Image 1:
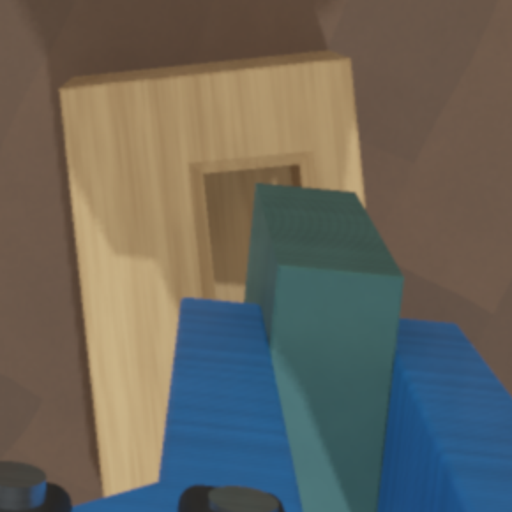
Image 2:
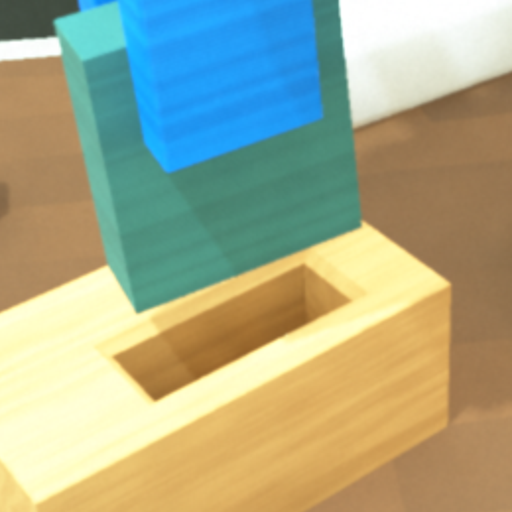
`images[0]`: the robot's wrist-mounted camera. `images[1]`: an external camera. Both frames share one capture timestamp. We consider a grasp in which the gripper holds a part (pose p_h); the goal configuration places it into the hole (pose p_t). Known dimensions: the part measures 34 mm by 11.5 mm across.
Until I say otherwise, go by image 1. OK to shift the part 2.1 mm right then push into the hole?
Not yet. That move goes the wrong way. Tilt the part's tail end 4° up in the image, pivoting on its leading end. Turn it 11° counterclockwise, as seen from its tail end. Shift the part 2.1 mm left. Then push it straight in.
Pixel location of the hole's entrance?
(265, 305)
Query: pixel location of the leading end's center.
(290, 326)
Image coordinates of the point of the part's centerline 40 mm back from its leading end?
(322, 446)
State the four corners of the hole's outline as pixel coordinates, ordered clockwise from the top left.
(203, 175), (300, 165), (327, 434), (231, 442)
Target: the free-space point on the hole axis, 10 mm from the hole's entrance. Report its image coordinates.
(270, 320)
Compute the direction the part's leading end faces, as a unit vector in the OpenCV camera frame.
[0.10, -0.14, 0.98]
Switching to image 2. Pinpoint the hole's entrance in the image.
(233, 318)
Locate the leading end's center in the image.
(236, 248)
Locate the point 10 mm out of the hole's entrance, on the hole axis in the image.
(229, 263)
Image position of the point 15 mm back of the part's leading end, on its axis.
(222, 161)
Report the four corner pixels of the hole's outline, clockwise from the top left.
(109, 346), (303, 253), (352, 292), (154, 393)
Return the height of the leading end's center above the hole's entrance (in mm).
13.9 mm
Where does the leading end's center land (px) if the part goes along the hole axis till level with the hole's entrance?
(241, 326)
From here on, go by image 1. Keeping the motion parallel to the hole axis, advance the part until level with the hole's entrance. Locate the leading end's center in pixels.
(282, 304)
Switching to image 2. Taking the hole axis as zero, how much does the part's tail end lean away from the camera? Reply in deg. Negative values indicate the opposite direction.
-2
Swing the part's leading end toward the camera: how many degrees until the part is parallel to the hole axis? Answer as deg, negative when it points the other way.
2
